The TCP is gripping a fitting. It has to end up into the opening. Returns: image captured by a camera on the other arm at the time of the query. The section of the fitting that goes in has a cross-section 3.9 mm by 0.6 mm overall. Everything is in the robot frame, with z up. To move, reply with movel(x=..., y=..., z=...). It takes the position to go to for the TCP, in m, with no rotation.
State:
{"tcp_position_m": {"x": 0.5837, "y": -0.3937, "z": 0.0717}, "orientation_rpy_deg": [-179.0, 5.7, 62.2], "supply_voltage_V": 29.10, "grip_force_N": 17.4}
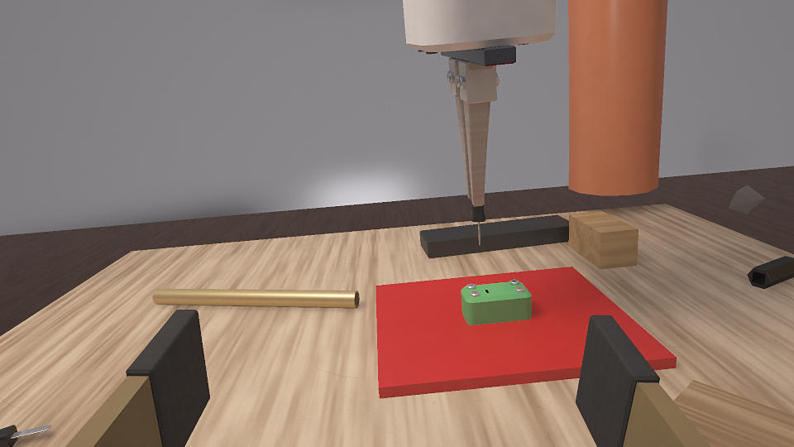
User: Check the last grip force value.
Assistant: 17.4 N

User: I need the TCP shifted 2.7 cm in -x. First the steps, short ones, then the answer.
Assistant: Now at {"x": 0.5837, "y": -0.3937, "z": 0.0717}
Move by {"x": -0.0270, "y": 0.0000, "z": 0.0000}
x: 0.5837 - 0.0270 = 0.5567
y: -0.3937 + 0.0000 = -0.3937
z: 0.0717 + 0.0000 = 0.0717
Answer: movel(x=0.5567, y=-0.3937, z=0.0717)
